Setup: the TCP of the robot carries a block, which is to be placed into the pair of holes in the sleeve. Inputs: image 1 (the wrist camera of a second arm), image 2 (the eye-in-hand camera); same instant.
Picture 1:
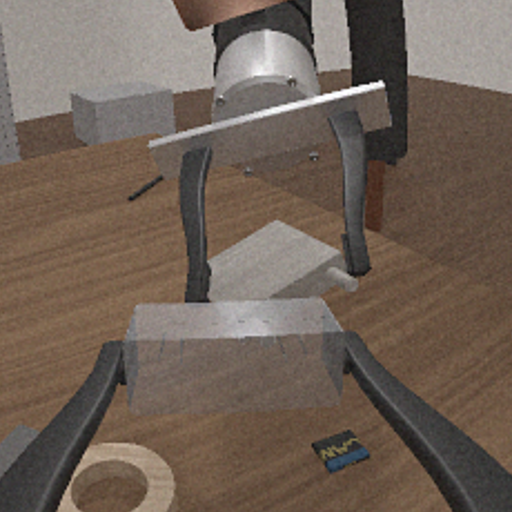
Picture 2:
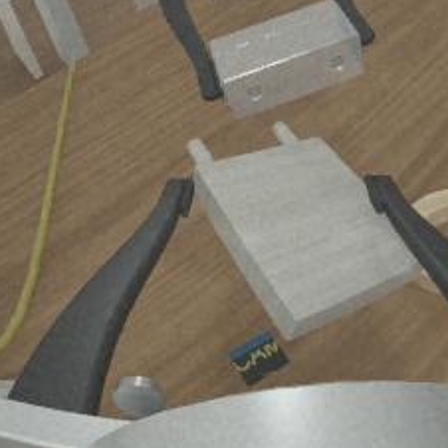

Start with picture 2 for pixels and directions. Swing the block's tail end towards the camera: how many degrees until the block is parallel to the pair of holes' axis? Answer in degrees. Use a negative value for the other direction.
-0.6
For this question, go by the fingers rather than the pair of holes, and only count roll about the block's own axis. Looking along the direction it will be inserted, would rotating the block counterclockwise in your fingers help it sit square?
Yes
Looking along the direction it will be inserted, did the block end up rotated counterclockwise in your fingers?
No
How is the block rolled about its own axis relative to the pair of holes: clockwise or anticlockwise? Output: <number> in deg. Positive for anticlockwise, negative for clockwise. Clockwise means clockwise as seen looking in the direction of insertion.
-25.5
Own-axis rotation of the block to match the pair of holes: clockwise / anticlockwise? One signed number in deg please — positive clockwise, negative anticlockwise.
-25.5
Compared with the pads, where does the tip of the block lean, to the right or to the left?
left
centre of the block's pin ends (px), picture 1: (312, 313)
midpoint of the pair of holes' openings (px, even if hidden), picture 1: (230, 335)
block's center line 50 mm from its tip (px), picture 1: (253, 267)
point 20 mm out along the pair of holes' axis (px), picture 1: (226, 309)
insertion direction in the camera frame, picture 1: [0.00, 0.16, -0.99]
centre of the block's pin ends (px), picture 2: (237, 135)
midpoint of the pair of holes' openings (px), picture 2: (296, 78)
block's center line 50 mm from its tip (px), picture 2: (324, 246)
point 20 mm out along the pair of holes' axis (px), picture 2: (315, 118)
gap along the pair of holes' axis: 14.8 mm
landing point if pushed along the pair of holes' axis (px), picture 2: (228, 104)
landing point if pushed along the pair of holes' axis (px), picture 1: (322, 332)
